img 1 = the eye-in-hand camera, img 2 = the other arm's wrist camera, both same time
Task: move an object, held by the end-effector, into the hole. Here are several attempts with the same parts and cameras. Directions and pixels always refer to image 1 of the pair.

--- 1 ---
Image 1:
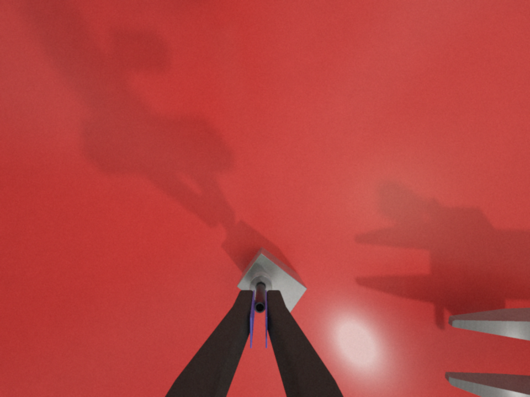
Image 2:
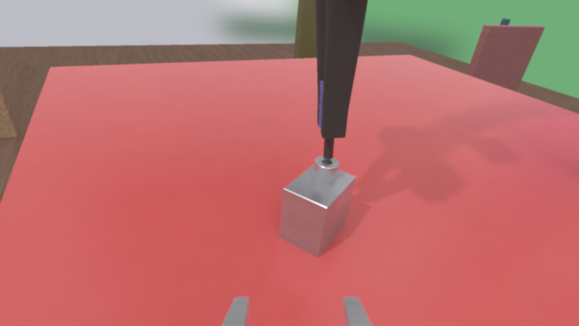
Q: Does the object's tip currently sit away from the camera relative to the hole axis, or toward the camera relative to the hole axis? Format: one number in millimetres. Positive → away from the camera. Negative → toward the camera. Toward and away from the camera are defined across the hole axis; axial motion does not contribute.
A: 0
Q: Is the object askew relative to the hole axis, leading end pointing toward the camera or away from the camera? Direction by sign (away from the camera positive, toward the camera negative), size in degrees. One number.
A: -5.5
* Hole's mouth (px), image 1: x=260, y=287
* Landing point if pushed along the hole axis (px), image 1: x=260, y=287
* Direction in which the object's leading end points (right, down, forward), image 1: [0.00, 0.00, 1.00]

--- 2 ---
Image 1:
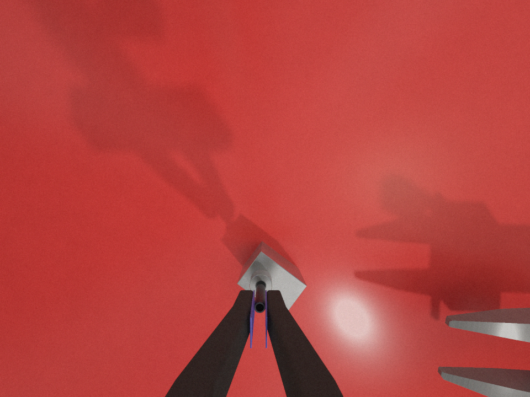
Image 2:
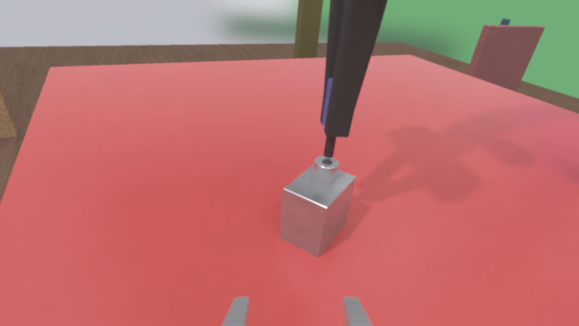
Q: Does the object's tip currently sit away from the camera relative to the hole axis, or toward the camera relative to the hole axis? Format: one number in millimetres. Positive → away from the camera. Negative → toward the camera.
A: 0
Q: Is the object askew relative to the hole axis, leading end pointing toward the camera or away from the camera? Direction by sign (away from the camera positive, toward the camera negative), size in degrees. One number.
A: 0.0
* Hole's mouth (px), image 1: x=260, y=285
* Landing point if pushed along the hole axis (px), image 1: x=260, y=285
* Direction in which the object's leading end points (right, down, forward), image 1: [0.00, 0.00, 1.00]

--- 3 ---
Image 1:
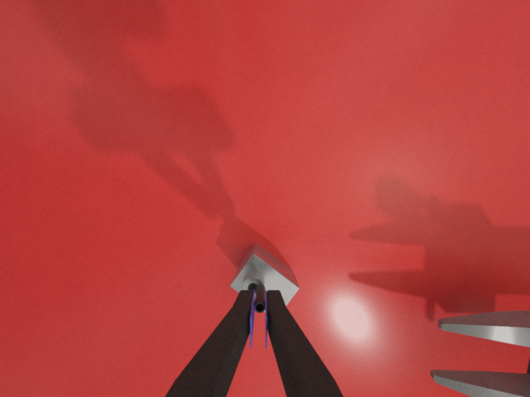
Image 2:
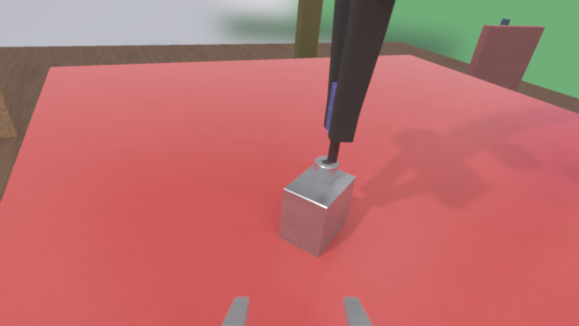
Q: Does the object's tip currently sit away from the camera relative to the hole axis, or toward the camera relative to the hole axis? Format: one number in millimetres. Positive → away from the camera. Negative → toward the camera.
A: -2
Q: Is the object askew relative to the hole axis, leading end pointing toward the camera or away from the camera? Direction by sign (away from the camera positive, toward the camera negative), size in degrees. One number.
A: 0.0
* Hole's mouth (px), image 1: x=253, y=288
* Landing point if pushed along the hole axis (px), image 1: x=260, y=286
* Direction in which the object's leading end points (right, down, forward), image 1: [0.00, 0.00, 1.00]

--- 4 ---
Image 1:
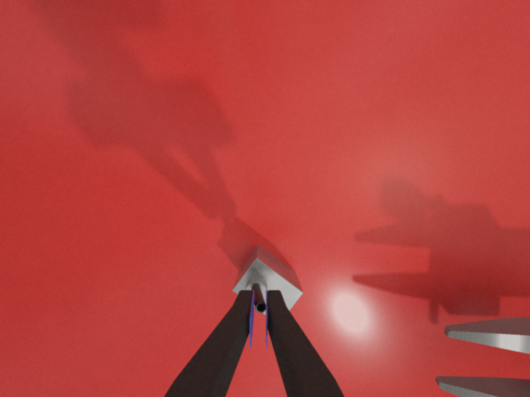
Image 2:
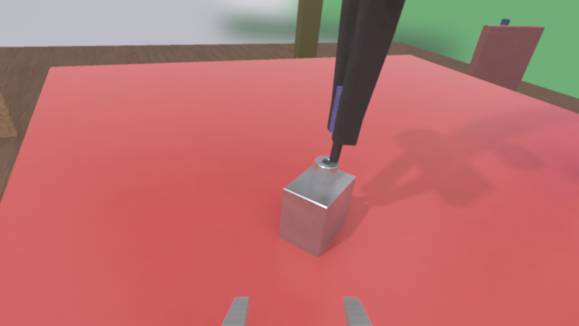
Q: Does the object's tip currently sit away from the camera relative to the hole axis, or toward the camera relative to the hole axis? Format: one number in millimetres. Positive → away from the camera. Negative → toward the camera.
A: -5
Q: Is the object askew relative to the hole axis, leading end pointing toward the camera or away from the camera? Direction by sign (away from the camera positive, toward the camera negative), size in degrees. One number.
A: 1.7
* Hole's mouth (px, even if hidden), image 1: x=256, y=293
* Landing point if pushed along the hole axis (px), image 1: x=255, y=287
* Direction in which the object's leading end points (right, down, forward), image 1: [-0.15, -0.01, 0.99]

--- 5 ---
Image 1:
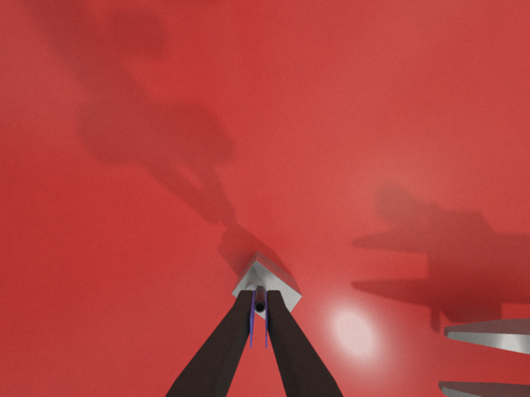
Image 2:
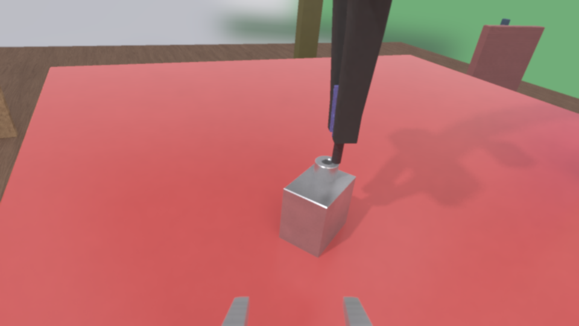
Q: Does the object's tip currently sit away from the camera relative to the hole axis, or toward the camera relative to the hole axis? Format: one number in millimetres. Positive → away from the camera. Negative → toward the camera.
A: -6
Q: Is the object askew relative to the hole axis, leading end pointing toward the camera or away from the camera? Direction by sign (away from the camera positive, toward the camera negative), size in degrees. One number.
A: 0.0
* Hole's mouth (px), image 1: x=255, y=295
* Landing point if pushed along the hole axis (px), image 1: x=260, y=289
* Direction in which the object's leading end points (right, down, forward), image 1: [0.00, 0.05, 1.00]
